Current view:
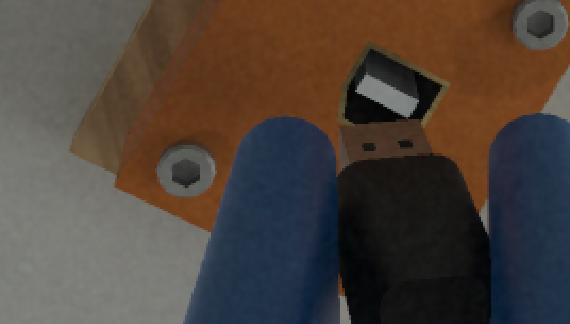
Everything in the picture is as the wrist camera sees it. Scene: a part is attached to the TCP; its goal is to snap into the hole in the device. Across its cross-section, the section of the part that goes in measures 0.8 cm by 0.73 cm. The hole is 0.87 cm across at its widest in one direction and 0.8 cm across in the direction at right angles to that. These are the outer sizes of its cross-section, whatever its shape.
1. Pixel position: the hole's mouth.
[387, 98]
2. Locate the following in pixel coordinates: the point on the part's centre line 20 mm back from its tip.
[411, 253]
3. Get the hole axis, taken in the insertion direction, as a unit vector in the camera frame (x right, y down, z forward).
[-0.12, -0.21, 0.97]
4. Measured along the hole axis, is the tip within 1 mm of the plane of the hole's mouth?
No
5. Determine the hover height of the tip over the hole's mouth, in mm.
8.9
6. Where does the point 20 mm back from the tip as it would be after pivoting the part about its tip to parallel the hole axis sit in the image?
[391, 249]
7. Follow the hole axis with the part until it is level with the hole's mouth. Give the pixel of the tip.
[375, 120]
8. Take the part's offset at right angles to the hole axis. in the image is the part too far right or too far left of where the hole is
too far left
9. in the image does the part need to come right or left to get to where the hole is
right
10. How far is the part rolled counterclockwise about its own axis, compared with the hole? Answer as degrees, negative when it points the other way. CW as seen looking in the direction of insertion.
30.6
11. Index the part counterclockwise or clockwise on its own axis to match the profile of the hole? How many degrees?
30.6° clockwise
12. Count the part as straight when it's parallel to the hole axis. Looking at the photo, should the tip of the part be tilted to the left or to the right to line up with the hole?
To the right.
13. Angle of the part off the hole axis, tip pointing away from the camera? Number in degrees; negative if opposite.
-2.0
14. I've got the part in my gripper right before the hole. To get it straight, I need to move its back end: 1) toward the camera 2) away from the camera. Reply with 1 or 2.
1
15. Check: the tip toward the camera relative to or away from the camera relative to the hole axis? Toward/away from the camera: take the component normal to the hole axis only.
Away
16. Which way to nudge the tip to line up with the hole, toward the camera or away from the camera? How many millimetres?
2.2 mm toward
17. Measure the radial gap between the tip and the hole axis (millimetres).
2.7
